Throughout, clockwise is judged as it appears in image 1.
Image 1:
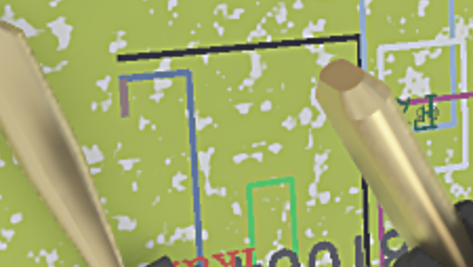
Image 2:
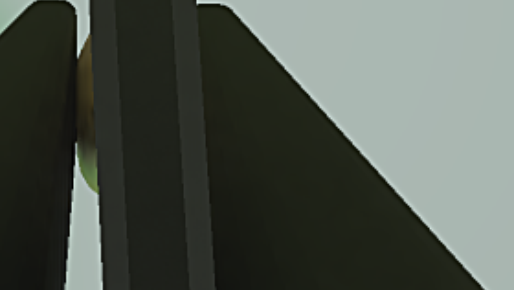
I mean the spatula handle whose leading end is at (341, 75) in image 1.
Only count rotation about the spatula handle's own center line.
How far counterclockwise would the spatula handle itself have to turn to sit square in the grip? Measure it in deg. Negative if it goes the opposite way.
5
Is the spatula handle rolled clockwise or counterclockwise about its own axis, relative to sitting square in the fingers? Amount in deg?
5° clockwise
